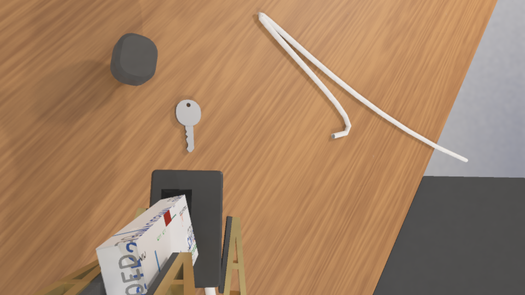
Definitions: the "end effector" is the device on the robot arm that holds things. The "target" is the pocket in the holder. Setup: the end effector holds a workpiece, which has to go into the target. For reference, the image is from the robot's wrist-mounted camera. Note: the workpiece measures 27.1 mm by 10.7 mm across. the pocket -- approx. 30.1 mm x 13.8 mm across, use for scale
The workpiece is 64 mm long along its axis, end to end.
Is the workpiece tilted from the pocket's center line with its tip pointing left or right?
Right

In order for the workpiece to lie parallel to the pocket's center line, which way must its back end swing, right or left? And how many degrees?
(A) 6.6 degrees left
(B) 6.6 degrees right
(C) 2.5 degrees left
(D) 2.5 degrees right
B

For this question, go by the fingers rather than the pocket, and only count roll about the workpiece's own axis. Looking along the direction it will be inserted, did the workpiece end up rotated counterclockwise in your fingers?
Yes

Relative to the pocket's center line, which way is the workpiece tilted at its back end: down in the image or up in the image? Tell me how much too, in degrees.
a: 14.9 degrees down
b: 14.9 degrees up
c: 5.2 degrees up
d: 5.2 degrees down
a

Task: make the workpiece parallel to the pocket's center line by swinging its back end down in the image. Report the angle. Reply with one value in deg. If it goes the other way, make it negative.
-14.9

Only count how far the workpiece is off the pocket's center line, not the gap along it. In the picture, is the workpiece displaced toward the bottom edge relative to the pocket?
Yes

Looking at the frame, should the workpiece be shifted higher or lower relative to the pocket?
Higher

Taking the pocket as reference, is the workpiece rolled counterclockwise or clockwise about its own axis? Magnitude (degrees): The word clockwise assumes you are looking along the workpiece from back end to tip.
Counterclockwise, 13.3 degrees
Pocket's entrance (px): [175, 222]
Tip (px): [179, 227]
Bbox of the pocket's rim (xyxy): [157, 188, 192, 257]
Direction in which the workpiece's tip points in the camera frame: [-0.04, -0.03, 1.00]
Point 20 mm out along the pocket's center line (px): [170, 222]

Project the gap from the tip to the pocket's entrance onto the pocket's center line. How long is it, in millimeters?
Unclear from nearly end-on: roughly 0 to 12 mm. A look from the side would settle it.
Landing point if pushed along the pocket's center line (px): [180, 226]
